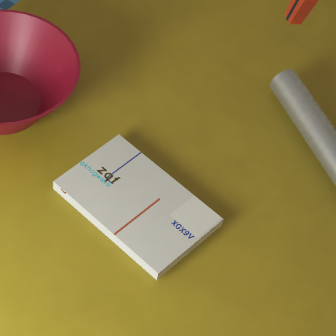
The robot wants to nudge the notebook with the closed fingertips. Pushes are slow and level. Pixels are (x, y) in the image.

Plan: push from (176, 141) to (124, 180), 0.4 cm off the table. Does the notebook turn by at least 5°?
Yes.
